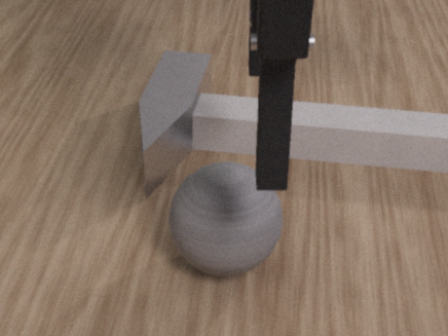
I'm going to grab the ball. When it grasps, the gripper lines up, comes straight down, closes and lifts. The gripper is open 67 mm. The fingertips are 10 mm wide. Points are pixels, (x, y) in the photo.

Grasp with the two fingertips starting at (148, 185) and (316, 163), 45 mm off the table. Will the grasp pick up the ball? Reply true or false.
false
